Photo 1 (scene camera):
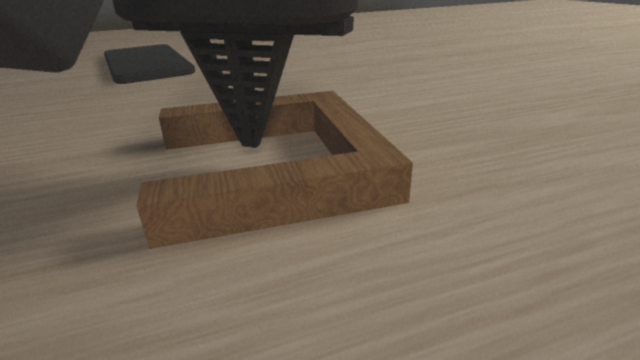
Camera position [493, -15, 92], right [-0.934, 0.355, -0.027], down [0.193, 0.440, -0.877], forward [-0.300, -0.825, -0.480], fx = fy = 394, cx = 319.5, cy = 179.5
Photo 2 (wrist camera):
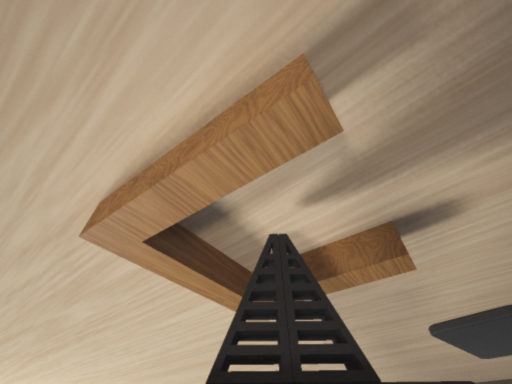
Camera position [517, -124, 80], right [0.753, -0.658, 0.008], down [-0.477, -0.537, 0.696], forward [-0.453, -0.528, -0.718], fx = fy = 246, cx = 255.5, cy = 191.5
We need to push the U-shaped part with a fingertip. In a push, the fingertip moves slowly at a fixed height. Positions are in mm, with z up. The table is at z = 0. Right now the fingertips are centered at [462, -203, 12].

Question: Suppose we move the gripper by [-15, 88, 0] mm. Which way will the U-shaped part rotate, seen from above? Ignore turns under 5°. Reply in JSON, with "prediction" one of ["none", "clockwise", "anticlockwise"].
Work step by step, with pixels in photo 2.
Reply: The push goes from [277, 236] to [65, 129].
In photo 2, it goes mostly left.
The center of mass is at [243, 245].
The push's line passes above the center of mass.
Pushing left, above the center of mass, turns it counterclockwise.
Answer: {"prediction": "anticlockwise"}
